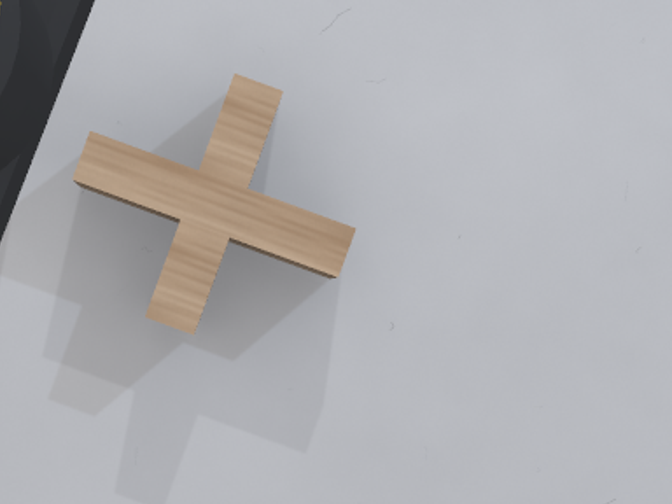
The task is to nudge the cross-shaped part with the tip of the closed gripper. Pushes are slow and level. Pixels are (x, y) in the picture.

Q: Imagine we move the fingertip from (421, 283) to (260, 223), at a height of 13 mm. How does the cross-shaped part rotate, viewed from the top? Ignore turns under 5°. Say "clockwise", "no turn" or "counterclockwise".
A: no turn
